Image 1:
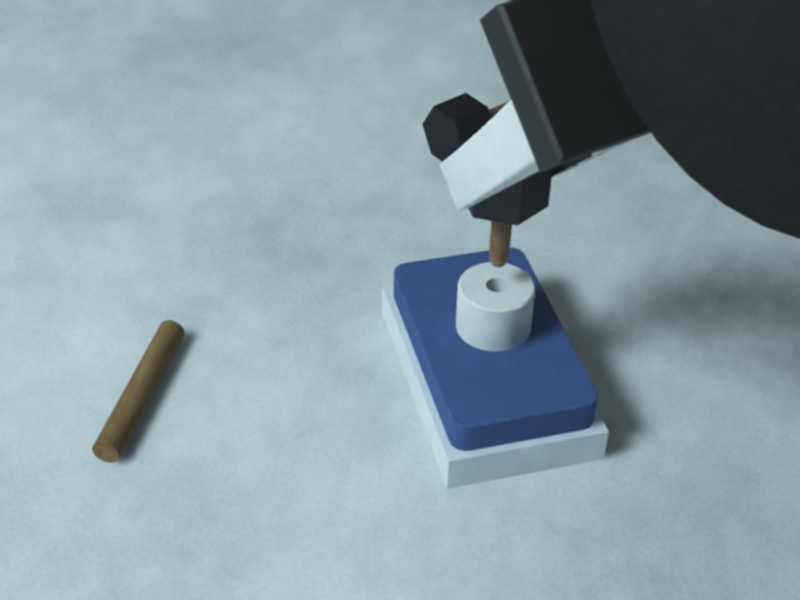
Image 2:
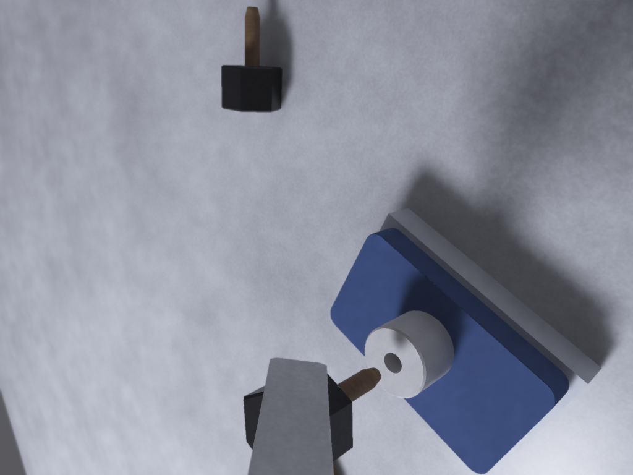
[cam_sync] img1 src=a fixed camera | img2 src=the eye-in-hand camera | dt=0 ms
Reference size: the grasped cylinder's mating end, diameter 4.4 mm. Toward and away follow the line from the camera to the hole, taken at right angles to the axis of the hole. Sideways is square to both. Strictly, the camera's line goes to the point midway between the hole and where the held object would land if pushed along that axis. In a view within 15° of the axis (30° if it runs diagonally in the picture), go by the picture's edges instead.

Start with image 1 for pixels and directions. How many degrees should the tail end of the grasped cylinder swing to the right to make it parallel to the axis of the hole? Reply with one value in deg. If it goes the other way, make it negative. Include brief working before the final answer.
Tip at [498, 262]
10 mm back along its center line: [501, 225]
If it were straight, that would be at [501, 225]
The difference has a component of 0.1 px to the right
At about 4.8 px/mm, that's 0.1 / 4.8 = 0.0 mm
Its tail end leans asin(0.0 / 10) = 0° that way
Answer: 0

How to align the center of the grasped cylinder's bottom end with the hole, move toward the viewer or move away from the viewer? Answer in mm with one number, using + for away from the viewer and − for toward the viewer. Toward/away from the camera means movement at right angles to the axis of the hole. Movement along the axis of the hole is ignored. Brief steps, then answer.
Image 1: tip at [498, 262], hole at [496, 285]
Image 2: tip at [375, 374], hole at [392, 362]
Let g be the gap along the axis, d the offset away from image 1's camera, and s the offset to the right in image 1
s ≈ -0.1 mm
In image 1 it looks 4.8 mm out along the axis: 0.77 g + 0.64 d = 4.8
In image 2 it looks 0.1 mm across the axis (down is positive): -1.0 d + 0.06 s = 0.1
Solving: g = 6.3 mm, d = -0.1 mm
Answer: 0.1
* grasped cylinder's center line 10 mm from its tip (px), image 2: [344, 393]
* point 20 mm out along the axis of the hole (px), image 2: [331, 400]
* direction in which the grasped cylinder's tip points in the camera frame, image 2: [0.70, -0.20, 0.69]
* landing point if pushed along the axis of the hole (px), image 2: [392, 363]
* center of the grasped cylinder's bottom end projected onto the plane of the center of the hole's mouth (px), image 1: [496, 285]
